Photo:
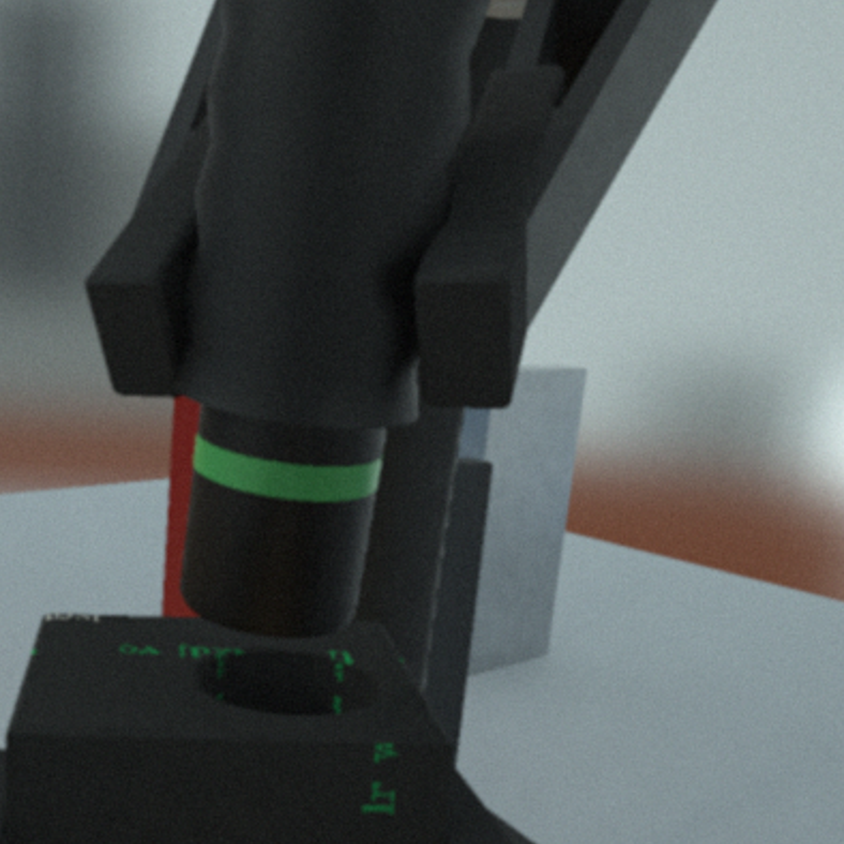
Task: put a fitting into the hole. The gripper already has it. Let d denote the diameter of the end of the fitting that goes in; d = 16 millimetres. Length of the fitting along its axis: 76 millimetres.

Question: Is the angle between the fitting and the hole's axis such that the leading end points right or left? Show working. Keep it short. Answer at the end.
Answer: Leading end at (266, 604)
30 mm back along its center line: (313, 268)
If it were straight, that would be at (282, 265)
The difference has a component of 30.8 px right
At about 12.04 px/mm, that's 30.8 / 12.04 = 2.6 mm
Its tail end leans asin(2.6 / 30) = 5° that way, so its leading end points left
Final answer: left
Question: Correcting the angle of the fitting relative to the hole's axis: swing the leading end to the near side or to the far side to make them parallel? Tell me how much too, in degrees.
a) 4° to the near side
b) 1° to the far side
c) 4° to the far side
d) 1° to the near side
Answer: a
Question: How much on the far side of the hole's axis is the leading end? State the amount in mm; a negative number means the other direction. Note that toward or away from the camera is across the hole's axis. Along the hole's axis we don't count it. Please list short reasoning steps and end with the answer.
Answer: Leading end at (266, 604), hole at (287, 678)
Gap along the axis ≈ 9.9 mm
Pushed straight in, it lands at (261, 707)
Its miss has a component of 30.5 px to the near side
Scale that way ≈ 3.82 px/mm
Offset = 30.5 / 3.82 = 8.0 mm
Final answer: -8.0
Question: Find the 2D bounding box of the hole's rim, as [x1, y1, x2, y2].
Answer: [196, 647, 380, 714]
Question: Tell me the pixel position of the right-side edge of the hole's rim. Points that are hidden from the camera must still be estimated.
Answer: (380, 684)
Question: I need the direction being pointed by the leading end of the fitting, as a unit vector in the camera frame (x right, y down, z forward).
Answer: [-0.10, 0.95, 0.31]
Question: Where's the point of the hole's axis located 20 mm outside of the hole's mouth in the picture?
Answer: (298, 479)
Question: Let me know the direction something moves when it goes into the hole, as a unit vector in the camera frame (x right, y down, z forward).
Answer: [-0.02, 0.97, 0.23]
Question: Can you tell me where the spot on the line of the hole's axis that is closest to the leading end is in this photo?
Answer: (292, 581)
